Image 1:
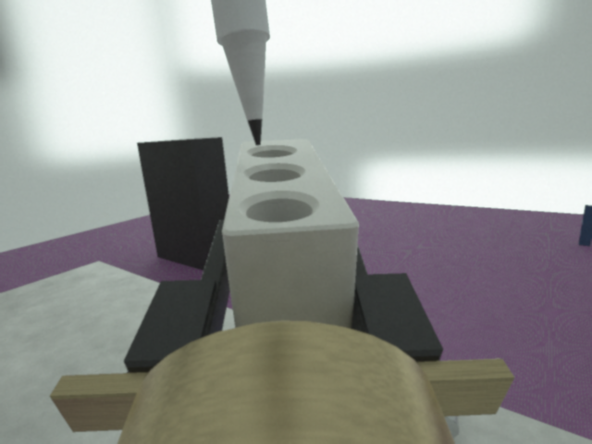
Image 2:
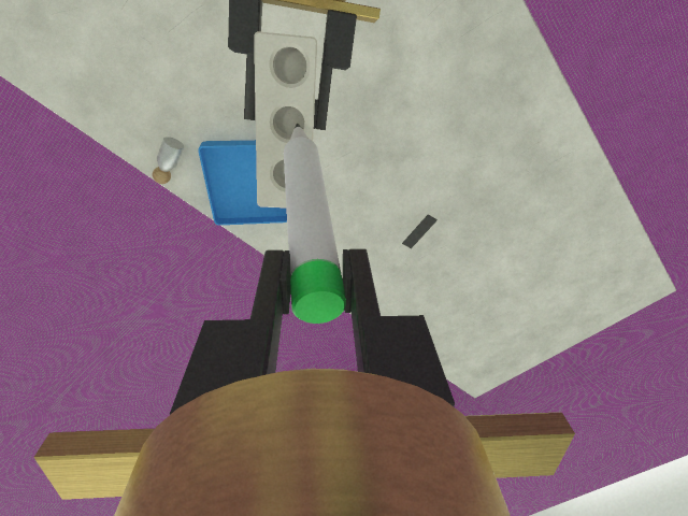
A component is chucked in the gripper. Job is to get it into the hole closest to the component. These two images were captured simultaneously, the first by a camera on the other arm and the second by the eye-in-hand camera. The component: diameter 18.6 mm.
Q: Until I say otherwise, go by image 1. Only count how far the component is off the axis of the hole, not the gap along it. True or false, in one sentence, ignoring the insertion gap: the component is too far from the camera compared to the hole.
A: False, it is not too far from the camera.
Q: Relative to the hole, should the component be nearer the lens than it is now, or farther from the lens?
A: Farther
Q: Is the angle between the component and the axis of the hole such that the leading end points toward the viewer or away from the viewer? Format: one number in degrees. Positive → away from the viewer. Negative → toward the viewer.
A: -15.4
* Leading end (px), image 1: (258, 145)
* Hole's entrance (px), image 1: (274, 171)
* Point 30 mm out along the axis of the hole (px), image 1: (270, 87)
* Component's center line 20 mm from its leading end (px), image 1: (250, 87)
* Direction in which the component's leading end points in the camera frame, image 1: [0.12, 0.97, 0.19]
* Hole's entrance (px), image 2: (288, 123)
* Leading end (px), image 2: (297, 124)
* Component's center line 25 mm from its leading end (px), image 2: (299, 144)
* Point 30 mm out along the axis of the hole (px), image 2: (287, 131)
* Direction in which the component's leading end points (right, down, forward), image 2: [-0.14, -0.67, 0.73]
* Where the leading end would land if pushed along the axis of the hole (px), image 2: (297, 122)
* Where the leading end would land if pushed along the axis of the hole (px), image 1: (260, 173)
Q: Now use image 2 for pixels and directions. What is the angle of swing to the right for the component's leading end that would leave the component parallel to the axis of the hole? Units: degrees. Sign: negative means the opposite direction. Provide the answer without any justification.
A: +2.8
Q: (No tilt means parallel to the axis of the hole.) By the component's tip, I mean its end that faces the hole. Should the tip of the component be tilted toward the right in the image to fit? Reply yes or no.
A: yes
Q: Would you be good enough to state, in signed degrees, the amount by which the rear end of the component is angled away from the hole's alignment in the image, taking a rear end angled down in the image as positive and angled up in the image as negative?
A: +15.7°
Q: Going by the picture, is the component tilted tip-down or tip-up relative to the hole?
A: tip-up
